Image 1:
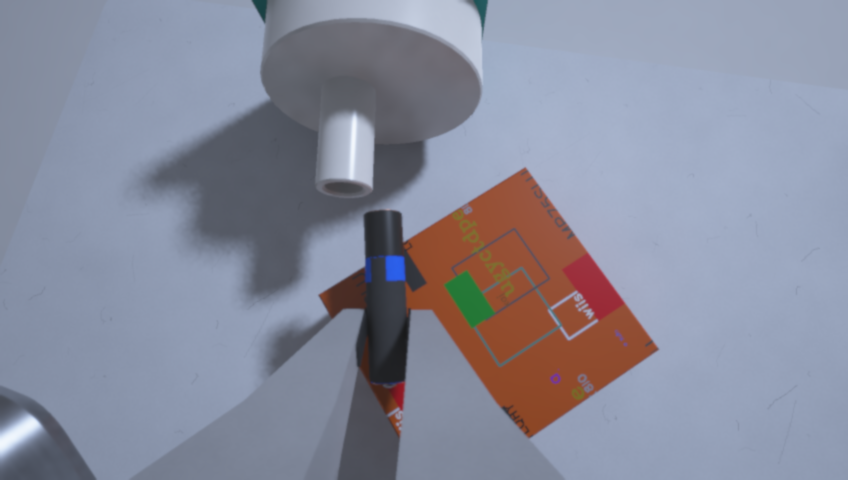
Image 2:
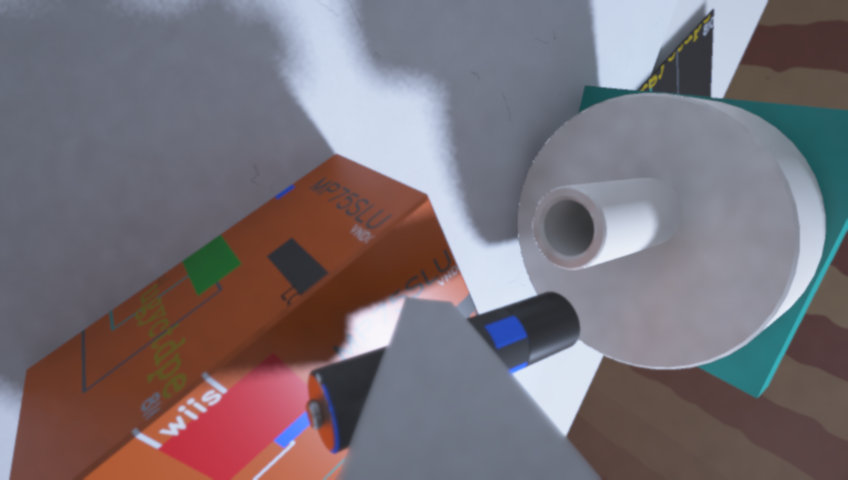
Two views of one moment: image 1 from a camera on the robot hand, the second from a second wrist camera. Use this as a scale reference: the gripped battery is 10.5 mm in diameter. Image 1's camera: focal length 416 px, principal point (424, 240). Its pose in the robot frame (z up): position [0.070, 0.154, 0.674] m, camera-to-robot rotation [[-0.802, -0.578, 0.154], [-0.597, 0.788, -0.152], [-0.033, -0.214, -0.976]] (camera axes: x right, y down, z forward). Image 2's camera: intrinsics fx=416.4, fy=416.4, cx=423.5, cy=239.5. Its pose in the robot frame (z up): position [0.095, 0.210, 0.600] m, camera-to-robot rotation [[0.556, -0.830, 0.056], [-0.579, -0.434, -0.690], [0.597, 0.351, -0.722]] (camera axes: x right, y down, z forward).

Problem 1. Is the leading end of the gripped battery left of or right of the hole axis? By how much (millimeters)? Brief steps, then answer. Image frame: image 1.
Tip at (382, 213), hole at (343, 189)
Gap along the axis ≈ 9.8 mm
Pushed straight in, it lands at (383, 179)
Its miss has a component of 39.4 px right
Scale that way ≈ 3.52 px/mm
Offset = 39.4 / 3.52 = 11.2 mm
Answer: 11.2 mm right
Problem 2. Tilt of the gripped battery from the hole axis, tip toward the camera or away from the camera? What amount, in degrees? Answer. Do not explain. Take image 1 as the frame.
4° toward
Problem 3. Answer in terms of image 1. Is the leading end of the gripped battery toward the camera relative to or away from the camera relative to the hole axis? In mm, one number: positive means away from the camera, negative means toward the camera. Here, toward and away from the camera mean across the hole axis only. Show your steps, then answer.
Image 1: tip at (382, 213), hole at (343, 189)
Image 2: tip at (557, 319), hole at (565, 228)
Let g be the gap along the axis, d the offset away from image 1's camera, and s the offset to the right in image 1
s ≈ 11.2 mm
In image 1 it looks 5.6 mm out along the axis: 0.95 g + 0.32 d - 0.01 s = 5.6
In image 2 it looks 15.7 mm across the axis (down is positive): -0.65 d + 0.76 s = 15.7
Solving: g = 9.7 mm, d = -11.1 mm
Answer: -11.1
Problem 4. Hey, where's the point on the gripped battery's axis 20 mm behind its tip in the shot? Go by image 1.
(385, 287)
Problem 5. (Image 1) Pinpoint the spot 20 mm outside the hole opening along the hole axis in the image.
(340, 255)
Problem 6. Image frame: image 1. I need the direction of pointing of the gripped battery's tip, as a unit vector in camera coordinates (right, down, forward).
[-0.06, -0.99, 0.14]
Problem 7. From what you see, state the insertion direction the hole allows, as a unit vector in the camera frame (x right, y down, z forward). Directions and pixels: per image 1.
[0.01, -0.98, 0.21]
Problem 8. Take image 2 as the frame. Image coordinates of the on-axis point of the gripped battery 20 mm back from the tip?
(469, 353)
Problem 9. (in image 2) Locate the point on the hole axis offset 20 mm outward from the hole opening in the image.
(495, 242)
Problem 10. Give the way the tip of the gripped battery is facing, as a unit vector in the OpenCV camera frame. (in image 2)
[0.84, -0.17, 0.51]
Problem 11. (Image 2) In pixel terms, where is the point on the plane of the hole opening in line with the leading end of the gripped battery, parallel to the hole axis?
(587, 306)
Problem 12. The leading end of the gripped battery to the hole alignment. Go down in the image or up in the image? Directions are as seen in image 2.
up
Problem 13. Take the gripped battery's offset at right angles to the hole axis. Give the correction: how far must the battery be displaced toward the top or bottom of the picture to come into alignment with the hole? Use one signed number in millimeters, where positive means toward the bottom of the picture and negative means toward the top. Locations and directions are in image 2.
-15.7 mm
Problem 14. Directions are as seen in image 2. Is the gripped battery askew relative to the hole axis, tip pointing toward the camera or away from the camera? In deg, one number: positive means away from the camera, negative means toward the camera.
-6
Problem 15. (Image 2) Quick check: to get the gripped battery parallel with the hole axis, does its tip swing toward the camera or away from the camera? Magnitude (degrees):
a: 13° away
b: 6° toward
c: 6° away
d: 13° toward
c
